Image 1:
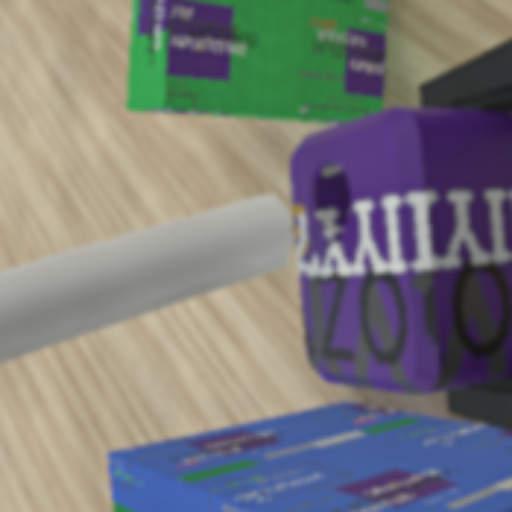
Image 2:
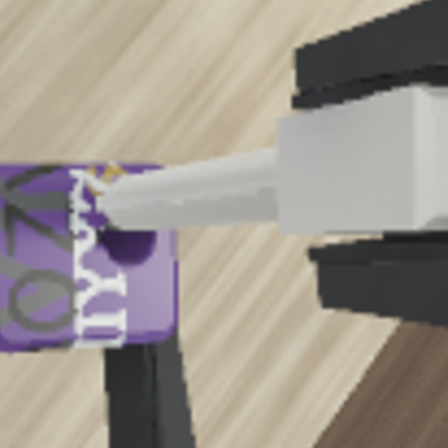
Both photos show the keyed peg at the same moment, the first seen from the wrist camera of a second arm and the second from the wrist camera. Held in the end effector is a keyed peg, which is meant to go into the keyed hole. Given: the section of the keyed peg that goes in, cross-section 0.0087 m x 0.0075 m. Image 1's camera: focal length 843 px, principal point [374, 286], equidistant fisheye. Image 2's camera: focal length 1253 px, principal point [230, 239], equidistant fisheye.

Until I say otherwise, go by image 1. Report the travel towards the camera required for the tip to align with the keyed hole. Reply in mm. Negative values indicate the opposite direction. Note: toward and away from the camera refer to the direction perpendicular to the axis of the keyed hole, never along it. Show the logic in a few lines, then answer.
Image 1: tip at [276, 224], keyed hole at [330, 198]
Image 2: tip at [130, 203], keyed hole at [129, 236]
Let g be the gap along the axis, d the offset away from image 1's camera, and s the offset downward in image 1
s ≈ 2.7 mm
In image 1 it looks 6.3 mm out along the axis: 0.84 g + 0.54 d - 0.01 s = 6.3
In image 2 it looks -4.4 mm across the axis (down is positive): -1.0 d - 0.08 s = -4.4
Solving: g = 4.8 mm, d = 4.2 mm
Answer: +4.2

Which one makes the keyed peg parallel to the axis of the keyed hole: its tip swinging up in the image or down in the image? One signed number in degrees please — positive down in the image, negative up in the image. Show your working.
Tip at [276, 224]
30 mm back along its center line: [32, 300]
If it were straight, that would be at [21, 243]
The difference has a component of 57.2 px down in the image
At about 9.87 px/mm, that's 57.2 / 9.87 = 5.8 mm
Its tail end leans asin(5.8 / 30) = 11° that way, so its tip points up in the image
Answer: +11

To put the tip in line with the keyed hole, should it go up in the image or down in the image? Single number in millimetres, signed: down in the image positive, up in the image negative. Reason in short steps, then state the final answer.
Tip at [276, 224], keyed hole at [330, 198]
Gap along the axis ≈ 4.8 mm
Pushed straight in, it lands at [312, 222]
Its miss has a component of 22.8 px down in the image
Scale that way ≈ 8.52 px/mm
Offset = 22.8 / 8.52 = 2.7 mm
Answer: -2.7

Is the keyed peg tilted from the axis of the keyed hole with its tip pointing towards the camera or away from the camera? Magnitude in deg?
1° away
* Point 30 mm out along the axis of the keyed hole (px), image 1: [75, 213]
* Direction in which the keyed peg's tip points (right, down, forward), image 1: [0.78, -0.29, 0.56]
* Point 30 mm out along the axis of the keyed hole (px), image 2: [251, 230]
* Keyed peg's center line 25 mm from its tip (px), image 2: [195, 195]
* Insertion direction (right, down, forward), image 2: [-0.55, 0.02, 0.84]
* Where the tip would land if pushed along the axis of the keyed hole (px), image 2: [113, 205]

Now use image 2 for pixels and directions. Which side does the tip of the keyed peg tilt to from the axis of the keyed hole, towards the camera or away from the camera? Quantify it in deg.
11° away

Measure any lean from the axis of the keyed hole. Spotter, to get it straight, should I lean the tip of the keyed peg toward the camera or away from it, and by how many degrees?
Toward the camera, 11°
